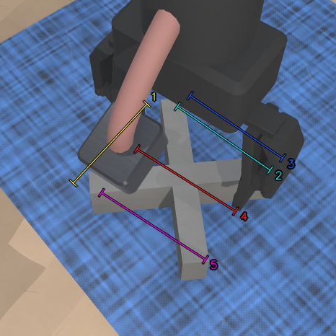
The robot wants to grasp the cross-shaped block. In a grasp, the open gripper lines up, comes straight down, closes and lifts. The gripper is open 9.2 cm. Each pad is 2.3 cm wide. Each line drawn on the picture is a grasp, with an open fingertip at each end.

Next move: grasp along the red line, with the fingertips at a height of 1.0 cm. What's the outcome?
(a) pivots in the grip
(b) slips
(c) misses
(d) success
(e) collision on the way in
d
